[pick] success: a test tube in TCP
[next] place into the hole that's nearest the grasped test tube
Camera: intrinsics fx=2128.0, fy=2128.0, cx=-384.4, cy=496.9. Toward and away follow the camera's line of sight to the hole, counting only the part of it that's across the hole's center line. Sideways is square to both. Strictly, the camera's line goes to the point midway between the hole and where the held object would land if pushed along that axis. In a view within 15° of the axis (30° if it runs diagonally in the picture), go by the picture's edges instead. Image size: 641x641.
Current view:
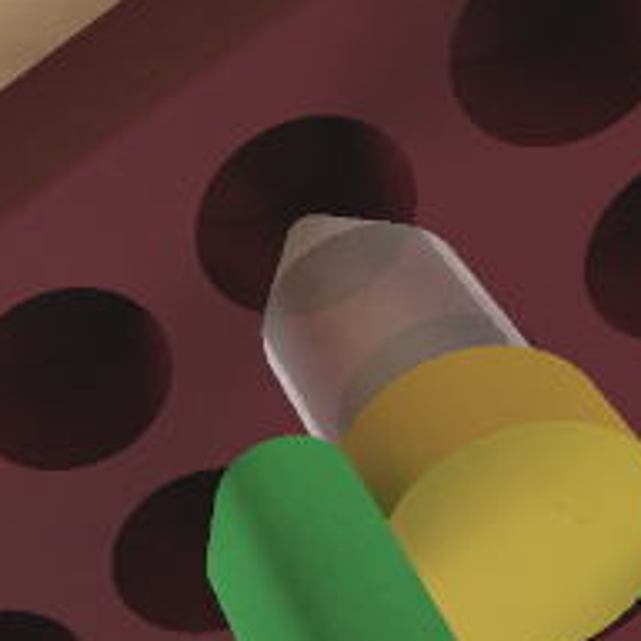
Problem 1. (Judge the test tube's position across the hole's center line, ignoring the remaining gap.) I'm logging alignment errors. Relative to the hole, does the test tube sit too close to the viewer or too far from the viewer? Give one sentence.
It sits too close to the viewer.
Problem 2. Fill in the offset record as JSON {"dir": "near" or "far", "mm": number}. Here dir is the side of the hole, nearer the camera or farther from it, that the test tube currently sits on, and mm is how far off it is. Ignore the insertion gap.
{"dir": "near", "mm": 1.5}
